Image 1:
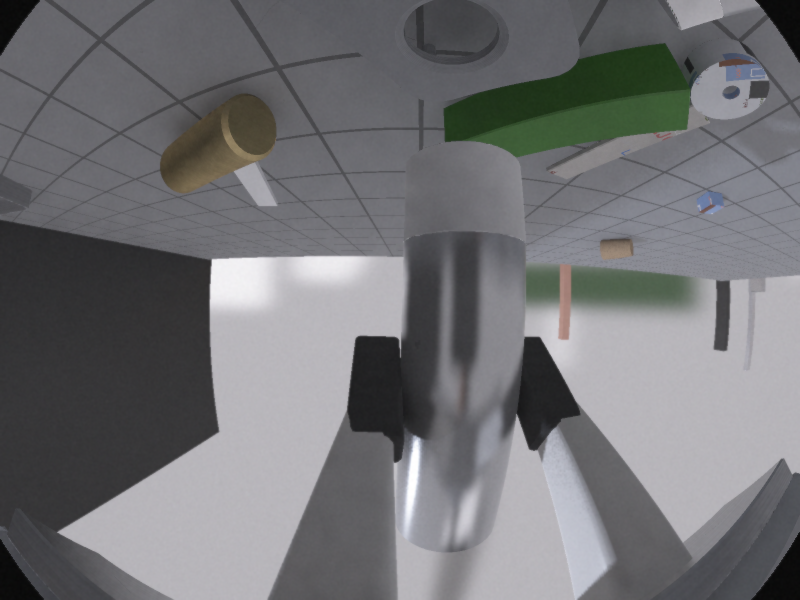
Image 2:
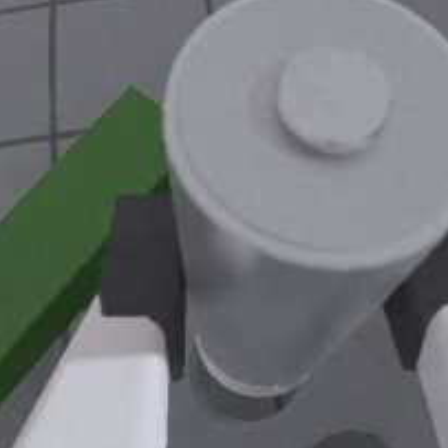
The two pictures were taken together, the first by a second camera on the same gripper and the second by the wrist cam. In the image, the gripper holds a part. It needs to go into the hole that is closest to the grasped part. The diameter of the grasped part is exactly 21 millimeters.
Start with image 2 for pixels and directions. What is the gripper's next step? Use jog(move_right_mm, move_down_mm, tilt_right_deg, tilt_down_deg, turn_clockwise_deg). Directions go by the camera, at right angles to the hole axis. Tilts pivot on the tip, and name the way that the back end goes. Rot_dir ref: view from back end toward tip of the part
jog(0.0, 0.2, 0, 0, 0)
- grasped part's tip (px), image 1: (462, 168)
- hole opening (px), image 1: (452, 38)
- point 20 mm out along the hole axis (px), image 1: (458, 94)
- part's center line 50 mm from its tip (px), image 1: (454, 441)
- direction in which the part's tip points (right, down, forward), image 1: [0.03, -1.00, 0.01]
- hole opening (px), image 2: (249, 368)
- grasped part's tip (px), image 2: (260, 333)
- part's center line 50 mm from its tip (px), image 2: (296, 222)
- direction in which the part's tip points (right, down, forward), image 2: [-0.03, 0.41, 0.91]
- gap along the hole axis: 37.9 mm
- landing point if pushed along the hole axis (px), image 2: (249, 367)
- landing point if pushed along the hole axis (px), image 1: (452, 39)
